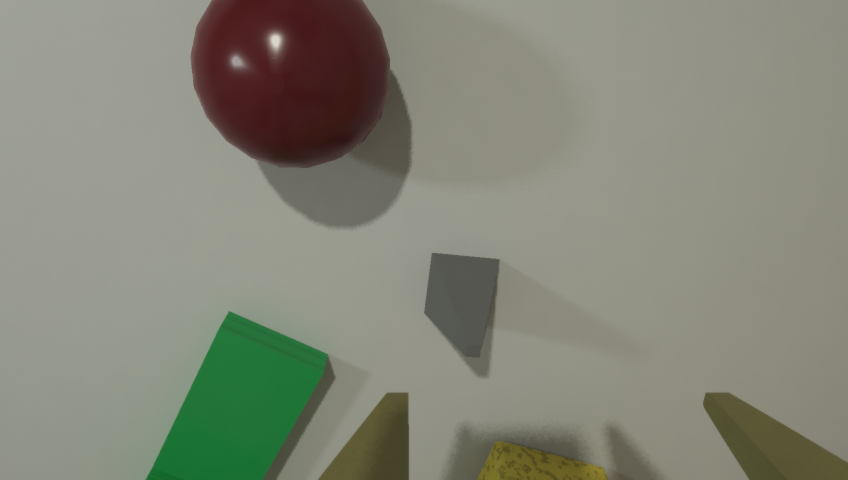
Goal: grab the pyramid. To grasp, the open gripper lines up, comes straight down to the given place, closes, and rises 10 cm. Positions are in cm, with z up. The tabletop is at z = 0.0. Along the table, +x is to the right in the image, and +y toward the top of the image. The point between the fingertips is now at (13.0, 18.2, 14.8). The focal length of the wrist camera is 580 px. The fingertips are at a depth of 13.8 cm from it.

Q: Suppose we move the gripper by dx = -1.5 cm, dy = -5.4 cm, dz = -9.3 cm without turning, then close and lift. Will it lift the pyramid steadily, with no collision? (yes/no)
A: no

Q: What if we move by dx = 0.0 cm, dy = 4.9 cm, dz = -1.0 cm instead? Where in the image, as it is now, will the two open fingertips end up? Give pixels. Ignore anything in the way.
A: (406, 185) and (724, 189)

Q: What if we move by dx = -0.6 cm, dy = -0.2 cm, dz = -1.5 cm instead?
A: (387, 370) and (655, 371)

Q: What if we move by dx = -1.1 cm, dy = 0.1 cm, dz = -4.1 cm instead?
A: (371, 309) and (605, 310)

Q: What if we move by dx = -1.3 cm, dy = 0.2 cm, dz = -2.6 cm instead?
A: (360, 333) and (615, 334)

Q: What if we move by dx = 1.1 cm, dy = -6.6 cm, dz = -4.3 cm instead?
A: (443, 475) and (644, 474)

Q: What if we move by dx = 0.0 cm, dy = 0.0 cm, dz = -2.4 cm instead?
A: (408, 342) and (662, 343)

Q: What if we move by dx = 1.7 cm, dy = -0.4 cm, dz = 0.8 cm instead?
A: (485, 433) and (792, 432)

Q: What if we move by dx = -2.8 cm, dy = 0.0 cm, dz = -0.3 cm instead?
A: (292, 392) and (585, 392)
